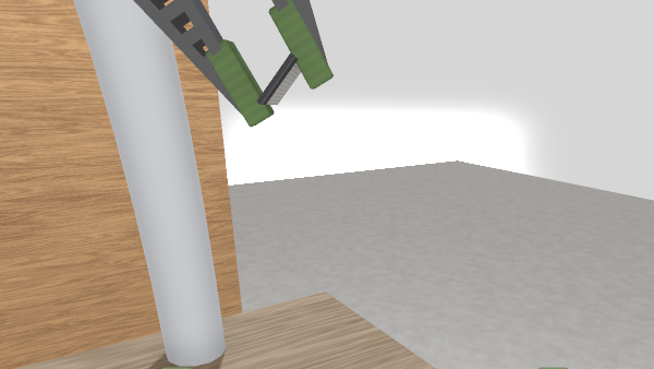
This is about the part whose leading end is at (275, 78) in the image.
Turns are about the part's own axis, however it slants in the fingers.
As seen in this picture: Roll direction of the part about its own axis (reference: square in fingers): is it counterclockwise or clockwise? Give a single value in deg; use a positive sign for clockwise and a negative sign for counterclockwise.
-21
